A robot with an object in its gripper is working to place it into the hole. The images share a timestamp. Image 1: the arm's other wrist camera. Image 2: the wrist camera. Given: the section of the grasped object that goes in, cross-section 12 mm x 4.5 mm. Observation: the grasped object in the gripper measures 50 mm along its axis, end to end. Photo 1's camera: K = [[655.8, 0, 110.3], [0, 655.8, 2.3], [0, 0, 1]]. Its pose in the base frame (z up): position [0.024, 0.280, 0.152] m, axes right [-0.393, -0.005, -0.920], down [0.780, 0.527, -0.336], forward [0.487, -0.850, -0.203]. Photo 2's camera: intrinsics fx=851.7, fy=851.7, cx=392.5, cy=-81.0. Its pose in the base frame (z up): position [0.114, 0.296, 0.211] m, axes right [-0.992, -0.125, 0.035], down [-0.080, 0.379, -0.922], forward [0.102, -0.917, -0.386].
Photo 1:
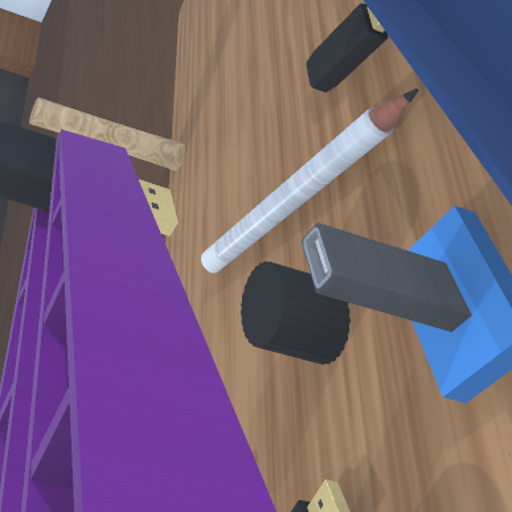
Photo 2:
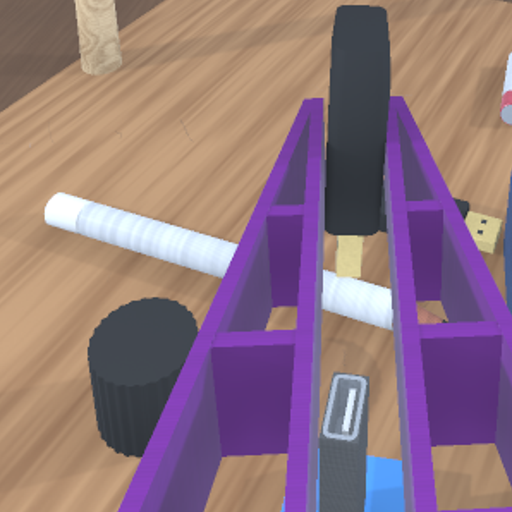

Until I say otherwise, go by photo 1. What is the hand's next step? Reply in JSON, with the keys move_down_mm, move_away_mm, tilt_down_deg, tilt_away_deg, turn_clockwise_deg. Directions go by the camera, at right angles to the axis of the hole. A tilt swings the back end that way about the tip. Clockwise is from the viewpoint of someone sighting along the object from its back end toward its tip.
{"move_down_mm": 0.1, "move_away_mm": -0.1, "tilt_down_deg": 1, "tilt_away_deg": 2, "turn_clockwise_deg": 10}
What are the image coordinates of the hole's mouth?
(316, 256)
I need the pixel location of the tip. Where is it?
(170, 212)
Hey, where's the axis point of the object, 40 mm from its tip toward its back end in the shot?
(14, 161)
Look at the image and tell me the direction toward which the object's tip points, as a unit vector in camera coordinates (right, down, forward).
[0.91, 0.36, 0.23]
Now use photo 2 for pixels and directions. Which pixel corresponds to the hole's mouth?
(345, 406)
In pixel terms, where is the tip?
(348, 253)
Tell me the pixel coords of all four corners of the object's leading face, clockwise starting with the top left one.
(336, 230), (359, 230), (360, 278), (335, 278)
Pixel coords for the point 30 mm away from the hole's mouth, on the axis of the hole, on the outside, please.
(347, 298)
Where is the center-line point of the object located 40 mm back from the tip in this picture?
(359, 76)
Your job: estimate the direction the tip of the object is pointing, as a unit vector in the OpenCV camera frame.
[-0.07, 0.92, 0.40]
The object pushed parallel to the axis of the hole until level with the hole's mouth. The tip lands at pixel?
(345, 405)
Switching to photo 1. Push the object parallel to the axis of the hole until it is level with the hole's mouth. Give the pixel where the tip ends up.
(316, 256)
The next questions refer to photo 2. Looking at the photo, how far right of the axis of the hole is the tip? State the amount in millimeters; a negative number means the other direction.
0
